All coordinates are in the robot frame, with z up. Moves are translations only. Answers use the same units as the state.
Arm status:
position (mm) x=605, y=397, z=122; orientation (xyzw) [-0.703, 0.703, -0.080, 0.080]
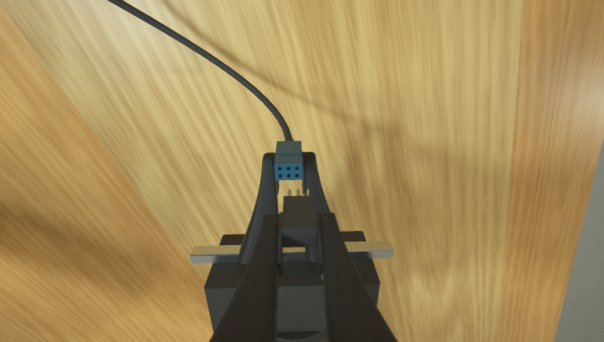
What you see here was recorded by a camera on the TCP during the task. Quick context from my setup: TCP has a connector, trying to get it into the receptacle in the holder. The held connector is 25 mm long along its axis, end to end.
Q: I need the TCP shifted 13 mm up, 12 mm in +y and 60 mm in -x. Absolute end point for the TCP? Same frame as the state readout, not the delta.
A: x=545, y=409, z=135
